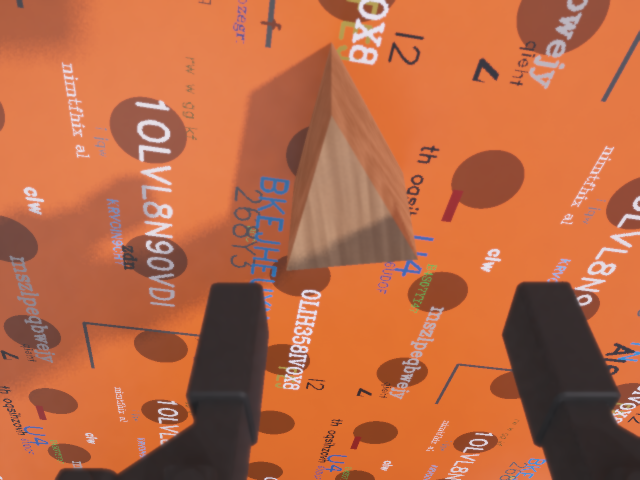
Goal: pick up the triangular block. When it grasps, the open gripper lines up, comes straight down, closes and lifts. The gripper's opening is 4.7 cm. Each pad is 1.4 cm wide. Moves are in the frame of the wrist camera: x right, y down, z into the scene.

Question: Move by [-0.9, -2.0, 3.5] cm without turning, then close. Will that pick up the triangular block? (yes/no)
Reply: yes

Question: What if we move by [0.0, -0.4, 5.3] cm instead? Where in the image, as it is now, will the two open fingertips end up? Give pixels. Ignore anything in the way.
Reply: [284, 271] and [445, 271]

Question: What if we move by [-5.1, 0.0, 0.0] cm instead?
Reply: [9, 310] and [247, 309]

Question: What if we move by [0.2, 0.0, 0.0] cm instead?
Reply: [277, 310] and [519, 309]

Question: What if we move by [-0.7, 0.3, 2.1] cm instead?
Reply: [244, 312] and [445, 312]
